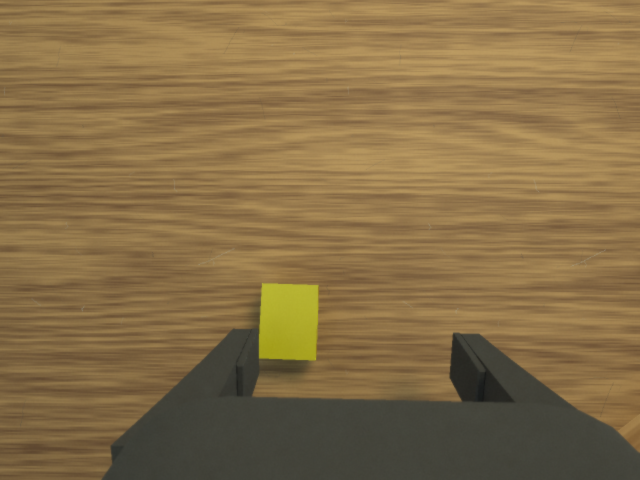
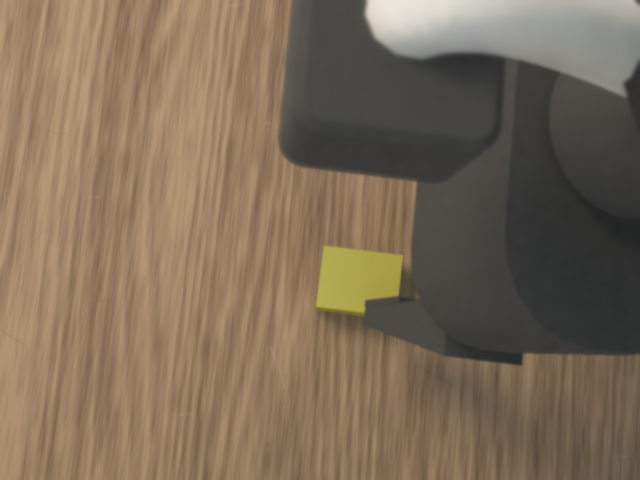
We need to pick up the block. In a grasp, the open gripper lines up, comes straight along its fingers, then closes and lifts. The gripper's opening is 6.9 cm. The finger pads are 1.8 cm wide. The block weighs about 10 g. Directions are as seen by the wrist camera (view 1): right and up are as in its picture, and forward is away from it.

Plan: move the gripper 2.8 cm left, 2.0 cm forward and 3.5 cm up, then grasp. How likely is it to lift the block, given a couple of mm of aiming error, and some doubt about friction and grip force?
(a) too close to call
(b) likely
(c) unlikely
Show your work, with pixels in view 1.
Open fingertips: (198, 253) and (366, 255)
Their height above the table: 2.0 cm
Way in: clear.
Between the pads: nothing. They close 0.3 cm to the side of it.
Answer: c

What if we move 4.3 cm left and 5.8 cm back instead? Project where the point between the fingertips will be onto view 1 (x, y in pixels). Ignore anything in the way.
(187, 419)

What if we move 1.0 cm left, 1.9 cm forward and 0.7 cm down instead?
(326, 357)

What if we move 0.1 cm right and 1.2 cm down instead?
(358, 385)

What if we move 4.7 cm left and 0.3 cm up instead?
(225, 344)
